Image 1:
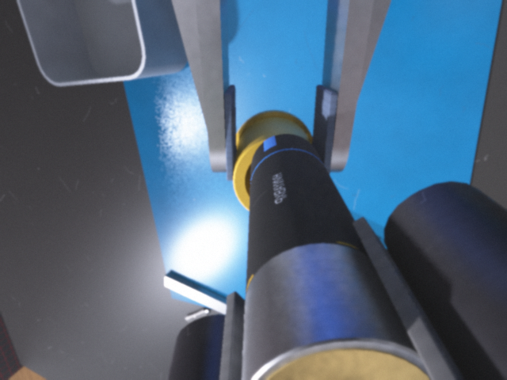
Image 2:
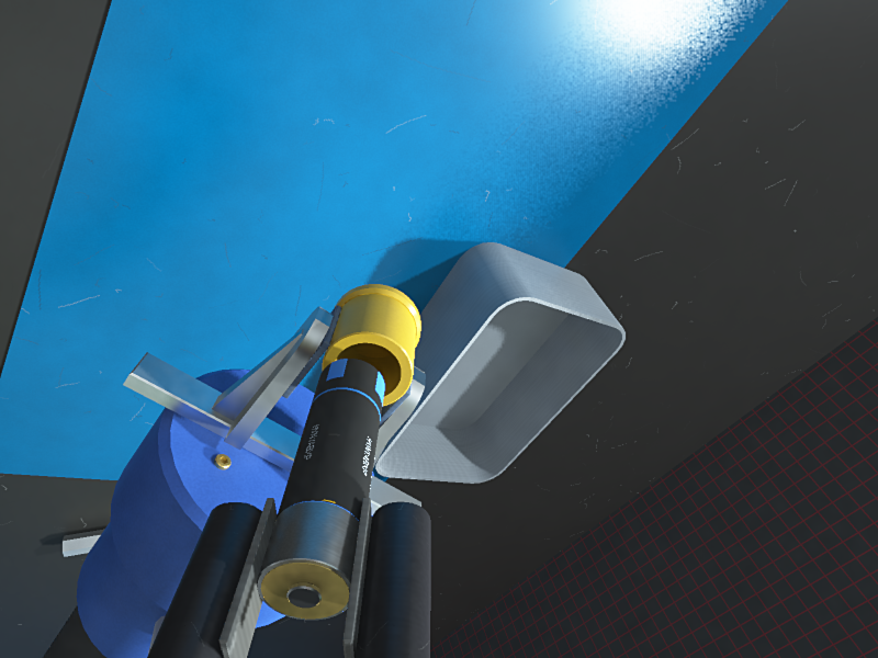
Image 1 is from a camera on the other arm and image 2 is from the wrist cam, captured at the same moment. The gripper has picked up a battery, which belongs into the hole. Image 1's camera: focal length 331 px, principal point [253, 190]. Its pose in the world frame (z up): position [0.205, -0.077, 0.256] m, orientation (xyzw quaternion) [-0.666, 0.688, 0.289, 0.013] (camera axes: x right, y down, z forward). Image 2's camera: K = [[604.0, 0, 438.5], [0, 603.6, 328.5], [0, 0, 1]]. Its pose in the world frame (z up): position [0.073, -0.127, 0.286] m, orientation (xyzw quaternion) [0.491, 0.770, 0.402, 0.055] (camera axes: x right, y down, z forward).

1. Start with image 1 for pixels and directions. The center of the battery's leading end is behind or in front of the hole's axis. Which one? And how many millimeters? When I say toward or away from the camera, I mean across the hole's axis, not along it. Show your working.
Image 1: tip at [285, 166], hole at [278, 181]
Image 2: tip at [352, 384], hole at [367, 372]
Let g be the gap along the axis, d the offset away from image 1's camera, and s the offset to the right in image 1
s ≈ 2.6 mm
In image 1 it looks -3.6 mm out along the axis: 0.41 g + 0.91 d - 0.03 s = -3.6
In image 2 it looks 4.2 mm out along the axis: 0.56 g - 0.81 d - 0.18 s = 4.2
Solving: g = 1.7 mm, d = -4.6 mm
So: 4.6 mm in front

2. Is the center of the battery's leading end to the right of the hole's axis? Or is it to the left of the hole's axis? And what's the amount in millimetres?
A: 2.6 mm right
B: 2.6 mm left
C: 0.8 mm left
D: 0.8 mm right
A

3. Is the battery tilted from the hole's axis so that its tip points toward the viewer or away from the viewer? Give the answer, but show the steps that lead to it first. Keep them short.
Tip at [285, 166]
50 mm back along its center line: [315, 297]
If it were straight, that would be at [317, 306]
The difference has a component of 8.6 px toward the viewer
At about 5.72 px/mm, that's 8.6 / 5.72 = 1.5 mm
Its rear end leans asin(1.5 / 50) = 2° that way, so its tip points away from the viewer
So: away

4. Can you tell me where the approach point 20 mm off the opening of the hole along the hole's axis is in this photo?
[284, 218]

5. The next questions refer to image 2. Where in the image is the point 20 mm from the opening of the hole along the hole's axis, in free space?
[359, 416]

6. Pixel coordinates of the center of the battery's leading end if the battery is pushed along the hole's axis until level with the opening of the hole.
[352, 381]

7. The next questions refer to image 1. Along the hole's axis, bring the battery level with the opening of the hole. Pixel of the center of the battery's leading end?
[284, 164]

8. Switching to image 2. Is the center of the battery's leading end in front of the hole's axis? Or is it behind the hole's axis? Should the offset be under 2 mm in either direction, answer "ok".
behind

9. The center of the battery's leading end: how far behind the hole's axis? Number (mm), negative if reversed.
4.1
